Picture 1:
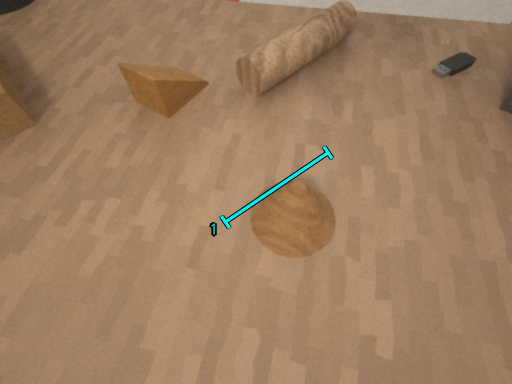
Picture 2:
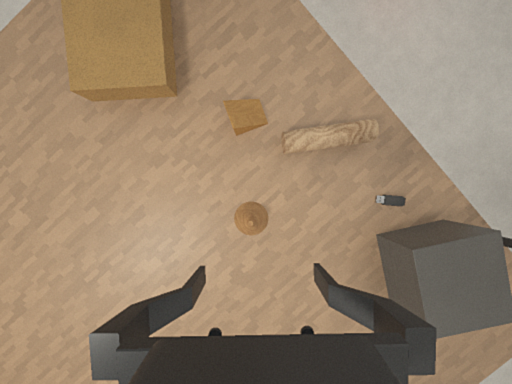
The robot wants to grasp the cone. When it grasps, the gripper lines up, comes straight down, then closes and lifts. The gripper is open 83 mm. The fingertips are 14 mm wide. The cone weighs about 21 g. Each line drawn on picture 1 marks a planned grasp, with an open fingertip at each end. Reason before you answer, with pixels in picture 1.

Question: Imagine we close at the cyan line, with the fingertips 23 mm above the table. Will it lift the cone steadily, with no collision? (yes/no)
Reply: Open fingertips: [225, 222] and [328, 152]
Way in: clear.
The fingers overlap it by 9 mm from their tips.
They meet a corner or a slope.
That's too steep for friction to hold.
Answer: no
